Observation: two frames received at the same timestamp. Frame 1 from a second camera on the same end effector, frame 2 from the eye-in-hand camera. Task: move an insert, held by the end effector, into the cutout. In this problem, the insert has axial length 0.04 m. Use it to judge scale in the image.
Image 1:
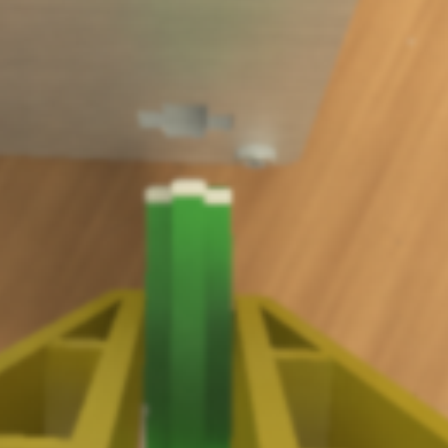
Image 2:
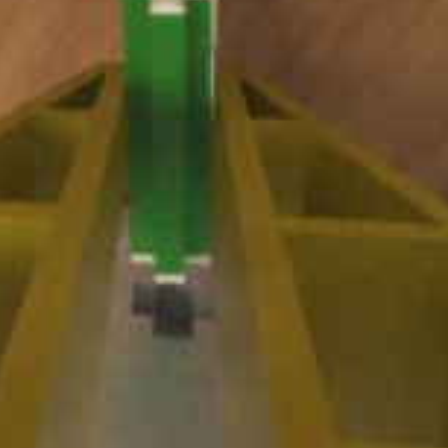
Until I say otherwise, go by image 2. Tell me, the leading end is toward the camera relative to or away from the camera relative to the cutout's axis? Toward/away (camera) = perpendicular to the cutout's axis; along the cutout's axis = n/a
Away
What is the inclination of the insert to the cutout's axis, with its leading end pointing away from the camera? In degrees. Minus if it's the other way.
0.0
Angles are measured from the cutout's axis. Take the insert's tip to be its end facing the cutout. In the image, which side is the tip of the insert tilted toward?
Right
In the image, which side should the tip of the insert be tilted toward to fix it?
Left
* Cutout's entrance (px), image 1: (185, 121)
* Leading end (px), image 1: (189, 189)
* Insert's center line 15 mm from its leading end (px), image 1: (188, 326)
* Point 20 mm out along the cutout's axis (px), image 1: (177, 299)
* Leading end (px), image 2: (170, 255)
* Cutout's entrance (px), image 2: (174, 301)
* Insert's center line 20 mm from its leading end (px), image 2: (170, 132)
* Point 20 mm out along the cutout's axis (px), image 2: (180, 186)
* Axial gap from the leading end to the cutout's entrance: 7.6 mm
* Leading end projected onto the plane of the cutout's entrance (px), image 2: (168, 296)
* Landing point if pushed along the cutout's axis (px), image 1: (192, 123)
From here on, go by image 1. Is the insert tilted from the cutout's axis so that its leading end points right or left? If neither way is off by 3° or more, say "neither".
neither
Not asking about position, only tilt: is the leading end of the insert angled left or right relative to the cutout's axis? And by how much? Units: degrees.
2.0° left
